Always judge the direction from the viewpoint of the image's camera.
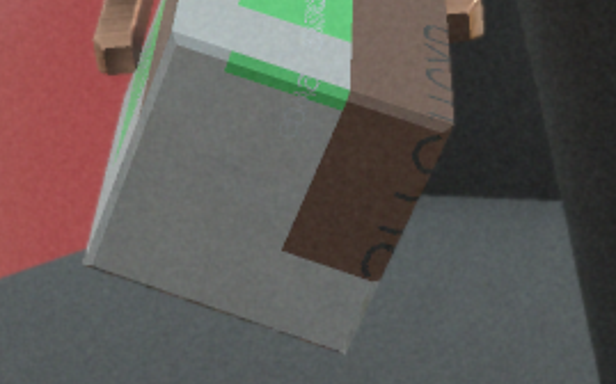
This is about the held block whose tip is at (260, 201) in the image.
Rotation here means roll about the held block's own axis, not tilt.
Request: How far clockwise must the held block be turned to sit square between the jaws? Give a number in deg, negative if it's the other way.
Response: -26.6
